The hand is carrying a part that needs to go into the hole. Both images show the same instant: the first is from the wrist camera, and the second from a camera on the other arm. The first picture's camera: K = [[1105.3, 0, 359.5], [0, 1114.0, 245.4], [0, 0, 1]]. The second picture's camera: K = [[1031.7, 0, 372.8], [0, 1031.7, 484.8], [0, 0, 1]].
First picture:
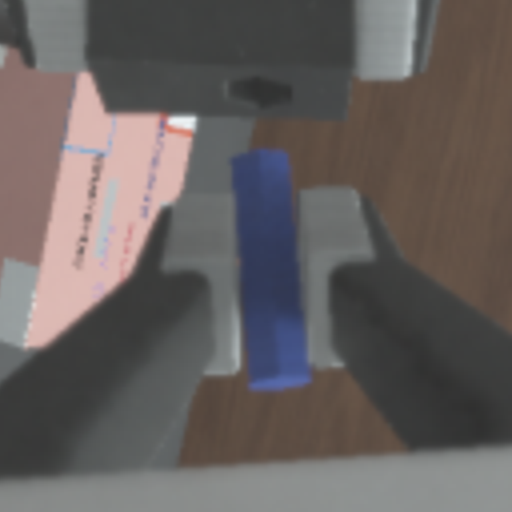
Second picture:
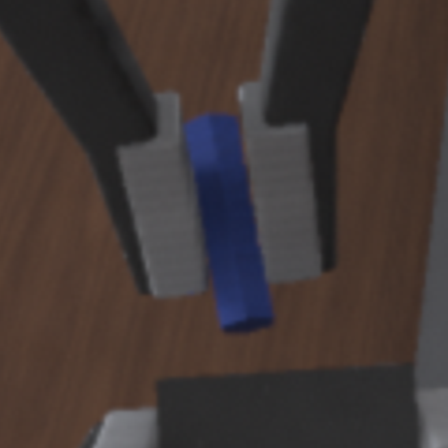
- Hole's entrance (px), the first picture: (257, 93)
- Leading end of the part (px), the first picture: (259, 160)
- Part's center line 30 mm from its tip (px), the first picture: (278, 367)
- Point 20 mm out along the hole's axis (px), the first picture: (253, 226)
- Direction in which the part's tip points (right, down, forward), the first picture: [-0.11, -0.95, 0.28]
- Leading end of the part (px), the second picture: (248, 326)
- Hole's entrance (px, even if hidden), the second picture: (255, 384)
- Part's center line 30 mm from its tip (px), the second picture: (214, 139)
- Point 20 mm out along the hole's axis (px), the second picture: (246, 255)
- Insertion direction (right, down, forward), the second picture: [0.07, 0.99, -0.09]
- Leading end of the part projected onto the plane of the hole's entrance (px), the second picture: (252, 387)
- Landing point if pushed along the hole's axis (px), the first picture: (261, 99)
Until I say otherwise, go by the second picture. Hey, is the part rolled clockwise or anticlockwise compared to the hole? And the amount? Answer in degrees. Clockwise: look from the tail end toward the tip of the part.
Hard to tell from this view: probably between 22° clockwise and 6° anticlockwise. I'd look again from closer, or from another side.
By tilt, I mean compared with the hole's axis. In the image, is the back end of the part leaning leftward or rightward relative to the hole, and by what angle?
Leftward, 7°
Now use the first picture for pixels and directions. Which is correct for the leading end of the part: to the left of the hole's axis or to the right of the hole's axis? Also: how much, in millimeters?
Right, 0.6 mm
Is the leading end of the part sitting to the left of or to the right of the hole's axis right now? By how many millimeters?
Right, 0.6 mm
